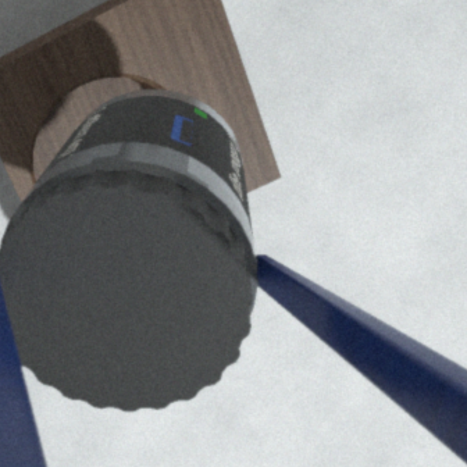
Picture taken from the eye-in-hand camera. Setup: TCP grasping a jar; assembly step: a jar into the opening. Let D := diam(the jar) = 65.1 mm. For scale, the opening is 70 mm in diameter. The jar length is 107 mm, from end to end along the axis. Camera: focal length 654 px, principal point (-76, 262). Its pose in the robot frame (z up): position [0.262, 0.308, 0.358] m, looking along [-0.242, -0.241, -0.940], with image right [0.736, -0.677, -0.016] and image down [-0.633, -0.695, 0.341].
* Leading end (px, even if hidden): (147, 175)
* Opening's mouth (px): (111, 157)
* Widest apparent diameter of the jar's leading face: 169 px
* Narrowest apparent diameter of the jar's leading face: 154 px
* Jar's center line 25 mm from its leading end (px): (141, 196)
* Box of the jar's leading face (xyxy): [67, 93, 236, 248]
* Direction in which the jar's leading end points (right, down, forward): [0.37, -0.41, 0.84]
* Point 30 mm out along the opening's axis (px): (129, 171)
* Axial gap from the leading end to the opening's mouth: 51 mm
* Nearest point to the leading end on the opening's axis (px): (144, 182)
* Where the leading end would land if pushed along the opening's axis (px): (113, 151)
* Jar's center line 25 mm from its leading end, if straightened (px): (170, 190)

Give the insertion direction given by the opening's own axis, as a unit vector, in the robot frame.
[0.00, 0.00, -1.00]

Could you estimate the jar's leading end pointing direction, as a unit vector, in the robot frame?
[0.33, -0.17, -0.93]

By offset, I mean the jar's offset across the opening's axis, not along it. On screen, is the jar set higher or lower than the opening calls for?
higher

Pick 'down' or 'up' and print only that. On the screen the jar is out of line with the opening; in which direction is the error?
up

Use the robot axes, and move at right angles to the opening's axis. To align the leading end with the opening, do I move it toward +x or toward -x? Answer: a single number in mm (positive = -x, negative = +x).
+3

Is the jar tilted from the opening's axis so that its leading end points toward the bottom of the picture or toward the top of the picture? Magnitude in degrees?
6° up

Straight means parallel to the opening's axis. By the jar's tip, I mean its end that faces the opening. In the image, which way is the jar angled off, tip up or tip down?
Tip up

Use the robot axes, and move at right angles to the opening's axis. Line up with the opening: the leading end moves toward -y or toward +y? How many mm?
2 mm -y

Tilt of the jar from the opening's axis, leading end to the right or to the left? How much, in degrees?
21° right

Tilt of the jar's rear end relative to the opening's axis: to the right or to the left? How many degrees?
21° left
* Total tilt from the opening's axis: 22°
